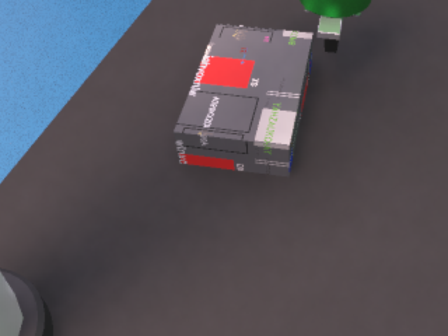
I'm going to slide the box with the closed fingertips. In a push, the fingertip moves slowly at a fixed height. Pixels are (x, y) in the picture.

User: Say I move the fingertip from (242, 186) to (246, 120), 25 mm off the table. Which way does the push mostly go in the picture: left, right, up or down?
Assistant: up

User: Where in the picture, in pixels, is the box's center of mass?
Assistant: (250, 94)

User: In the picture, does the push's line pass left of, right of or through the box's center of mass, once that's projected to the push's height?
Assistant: Through it

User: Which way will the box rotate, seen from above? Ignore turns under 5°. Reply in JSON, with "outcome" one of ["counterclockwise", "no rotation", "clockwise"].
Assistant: {"outcome": "no rotation"}
